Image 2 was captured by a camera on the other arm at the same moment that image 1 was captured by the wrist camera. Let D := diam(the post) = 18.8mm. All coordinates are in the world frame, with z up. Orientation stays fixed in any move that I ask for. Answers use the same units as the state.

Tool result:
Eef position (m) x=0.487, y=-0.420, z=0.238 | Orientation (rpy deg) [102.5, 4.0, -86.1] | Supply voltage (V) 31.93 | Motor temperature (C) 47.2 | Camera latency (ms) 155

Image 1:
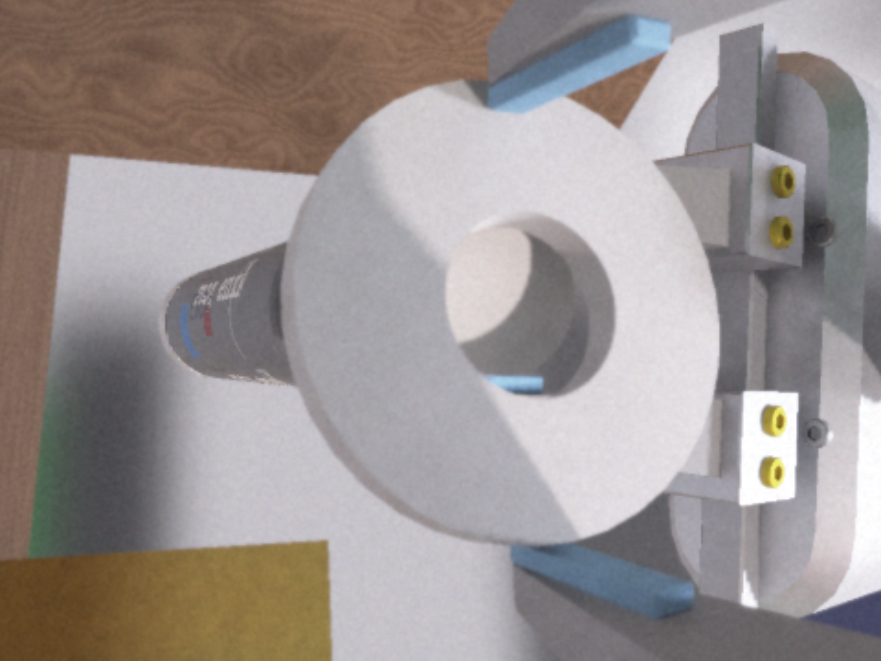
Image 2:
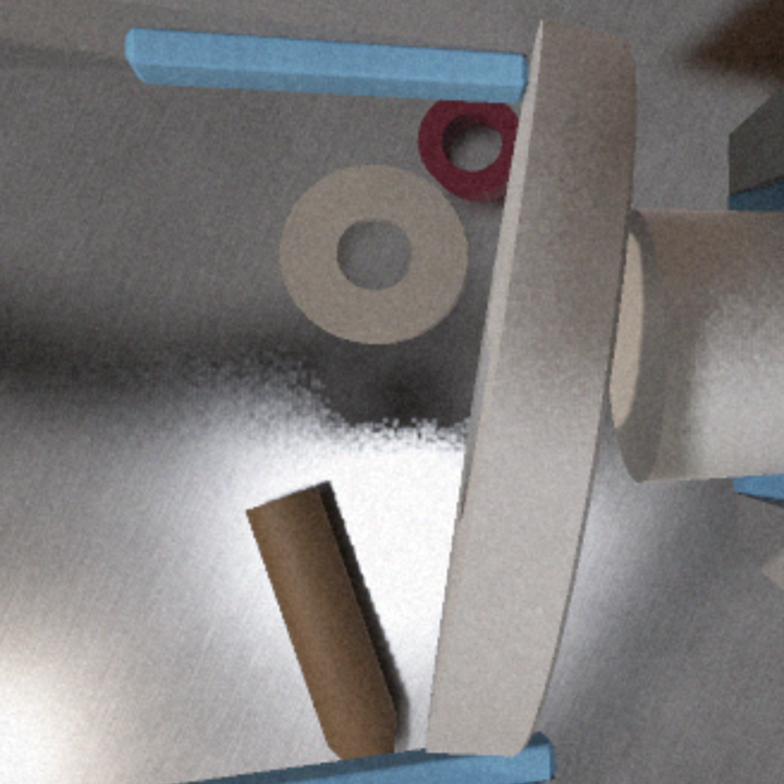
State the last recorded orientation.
[102.5, 4.0, -86.1]
